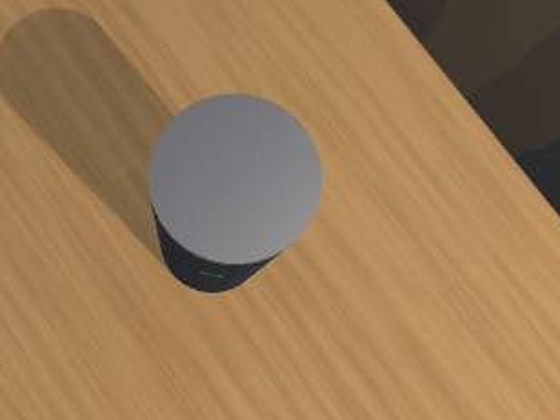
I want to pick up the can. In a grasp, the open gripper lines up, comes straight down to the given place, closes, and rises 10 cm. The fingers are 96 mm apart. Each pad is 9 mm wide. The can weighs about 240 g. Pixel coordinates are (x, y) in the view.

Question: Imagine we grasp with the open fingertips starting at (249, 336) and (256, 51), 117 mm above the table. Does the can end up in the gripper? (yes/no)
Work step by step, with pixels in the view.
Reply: Way in: clear.
The fingers overlap it by 17 mm from their tips.
Width at the pads: 52 mm
Once gripped, the pads press on it about 10° from head-on.
Weight: about 240 g
Center of mass: (220, 217), 7 mm horizontally from the middle of where it's gripped
The pads can hold that.
Answer: yes
